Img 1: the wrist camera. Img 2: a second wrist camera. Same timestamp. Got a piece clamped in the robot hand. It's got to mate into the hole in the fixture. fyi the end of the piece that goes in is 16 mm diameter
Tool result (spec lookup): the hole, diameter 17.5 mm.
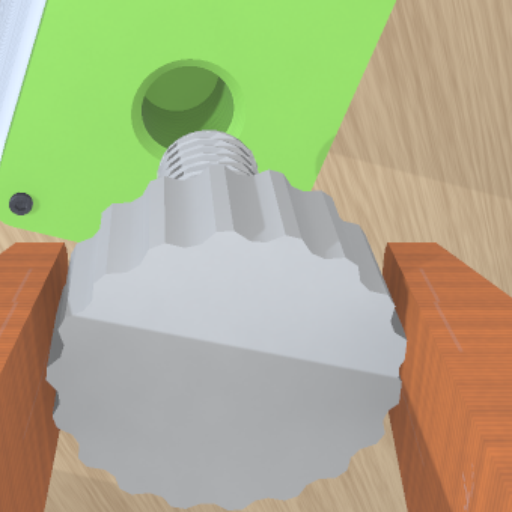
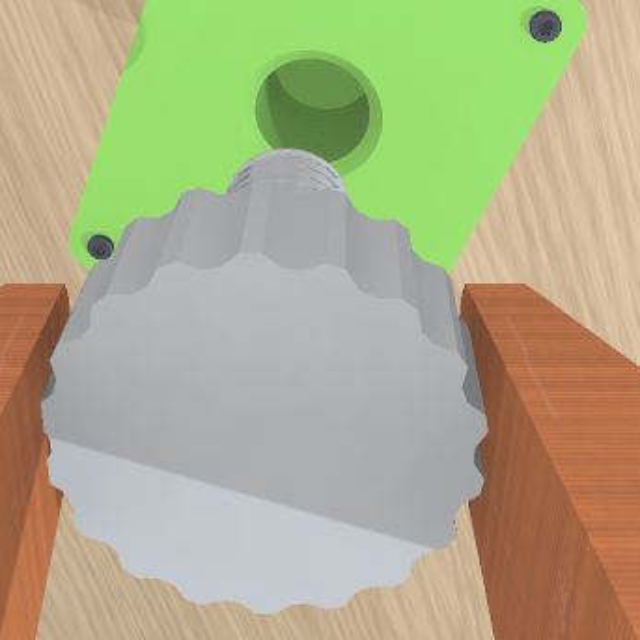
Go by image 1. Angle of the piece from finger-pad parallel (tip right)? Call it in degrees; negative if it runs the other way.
-4

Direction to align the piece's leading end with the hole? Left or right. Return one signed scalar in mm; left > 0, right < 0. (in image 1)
0.3

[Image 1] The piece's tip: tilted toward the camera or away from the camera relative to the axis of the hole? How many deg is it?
1° toward
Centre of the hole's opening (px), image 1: [189, 114]
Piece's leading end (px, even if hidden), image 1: [207, 173]
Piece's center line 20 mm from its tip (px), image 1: [215, 243]
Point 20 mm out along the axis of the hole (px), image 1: [201, 160]
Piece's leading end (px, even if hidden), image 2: [288, 202]
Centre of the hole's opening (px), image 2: [310, 118]
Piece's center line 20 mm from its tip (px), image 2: [278, 284]
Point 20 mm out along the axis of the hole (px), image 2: [294, 179]
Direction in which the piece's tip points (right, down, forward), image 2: [0.07, -0.42, 0.90]
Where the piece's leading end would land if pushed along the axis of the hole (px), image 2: [309, 120]
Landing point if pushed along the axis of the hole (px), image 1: [190, 112]
